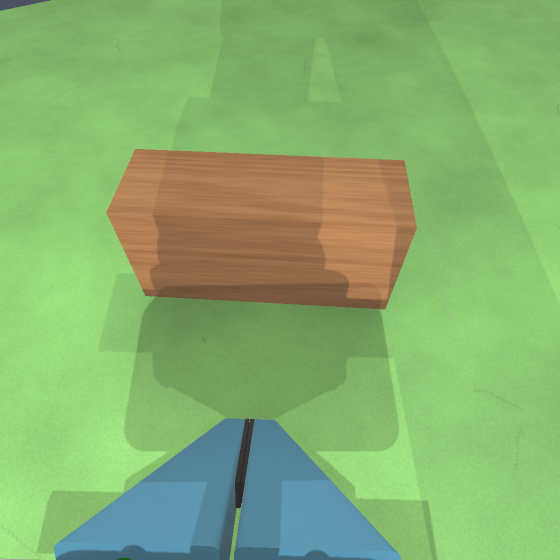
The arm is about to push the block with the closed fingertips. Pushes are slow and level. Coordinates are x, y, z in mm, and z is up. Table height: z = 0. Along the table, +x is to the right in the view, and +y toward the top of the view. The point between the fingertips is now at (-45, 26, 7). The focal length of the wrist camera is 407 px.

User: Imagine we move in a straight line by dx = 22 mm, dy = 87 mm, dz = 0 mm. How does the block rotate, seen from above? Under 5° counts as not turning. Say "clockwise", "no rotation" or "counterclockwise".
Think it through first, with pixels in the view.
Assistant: The push goes from (250, 430) to (309, 226).
In the view, it goes mostly up.
The center of mass is at (265, 232). Projected to the push's height, it's at (266, 259).
The push's line passes right of the center of mass.
Pushing up, right of the center of mass, turns it counterclockwise.
Answer: counterclockwise

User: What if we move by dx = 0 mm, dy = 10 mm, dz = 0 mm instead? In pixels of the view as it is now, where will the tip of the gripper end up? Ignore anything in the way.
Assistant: (251, 398)
